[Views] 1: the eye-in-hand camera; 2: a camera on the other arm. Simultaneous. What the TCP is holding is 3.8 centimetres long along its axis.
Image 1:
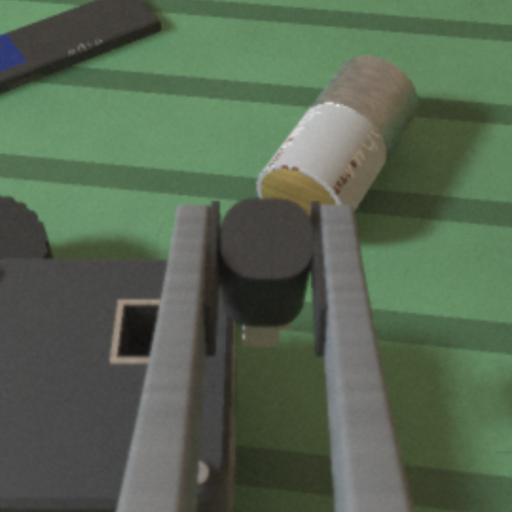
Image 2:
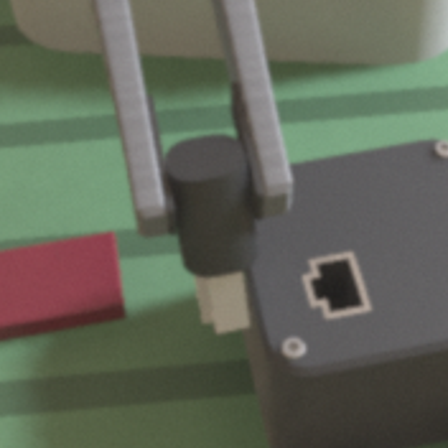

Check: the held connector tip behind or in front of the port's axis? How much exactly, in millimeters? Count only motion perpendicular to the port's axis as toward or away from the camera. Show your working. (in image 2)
Image 2: tip at (228, 310), port at (339, 284)
Image 1: tip at (260, 317), port at (138, 330)
Let g be the gap along the axis, d the offset away from image 2's camera, and s the offset to the right in image 2
s ≈ -22.5 mm
In image 2 it looks -6.4 mm out along the axis: 0.55 g + 0.83 d + 0.07 s = -6.4
In image 1 it looks -1.9 mm out along the axis: 0.55 g - 0.75 d + 0.35 s = -1.9
Solving: g = 1.5 mm, d = -6.8 mm
Answer: in front, 6.8 mm
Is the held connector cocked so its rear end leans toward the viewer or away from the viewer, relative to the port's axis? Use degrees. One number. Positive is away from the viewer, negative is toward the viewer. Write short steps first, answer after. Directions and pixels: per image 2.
Tip at (228, 310)
30 mm back along its center line: (210, 191)
If it were straight, that would be at (220, 221)
The difference has a component of 32.9 px away from the viewer
At about 4.4 px/mm, that's 32.9 / 4.4 = 7.5 mm
Its rear end leans asin(7.5 / 30) = 14° that way, so its tip points toward the viewer
Answer: 14
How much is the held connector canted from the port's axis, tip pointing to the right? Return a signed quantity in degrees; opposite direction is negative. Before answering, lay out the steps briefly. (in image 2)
Tip at (228, 310)
30 mm back along its center line: (210, 191)
If it were straight, that would be at (220, 221)
The difference has a component of 11.5 px to the left
At about 5.48 px/mm, that's 11.5 / 5.48 = 2.1 mm
Its rear end leans asin(2.1 / 30) = 4° that way, so its tip points to the right
Answer: 4
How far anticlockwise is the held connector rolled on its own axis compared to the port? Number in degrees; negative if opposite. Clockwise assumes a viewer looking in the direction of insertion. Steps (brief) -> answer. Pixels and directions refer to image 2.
Across its tip, its midline runs from (206, 315) to (250, 306)
Matched to the port, that would run from (206, 315) to (250, 306)
So it's rolled about 0°
Answer: 0
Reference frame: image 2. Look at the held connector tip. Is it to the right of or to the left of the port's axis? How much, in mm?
left, 22.5 mm
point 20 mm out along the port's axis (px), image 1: (128, 267)
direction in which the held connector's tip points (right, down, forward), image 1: [-0.03, 0.45, 0.89]
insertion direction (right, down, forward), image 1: [-0.01, 0.67, 0.74]
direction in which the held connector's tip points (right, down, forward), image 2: [0.11, 0.84, 0.54]
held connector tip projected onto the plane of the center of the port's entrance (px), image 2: (228, 315)
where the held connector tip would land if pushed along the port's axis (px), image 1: (260, 322)
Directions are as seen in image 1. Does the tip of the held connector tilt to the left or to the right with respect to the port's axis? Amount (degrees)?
right, 1°
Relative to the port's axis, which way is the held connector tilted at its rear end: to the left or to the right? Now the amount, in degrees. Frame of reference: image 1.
left, 1°
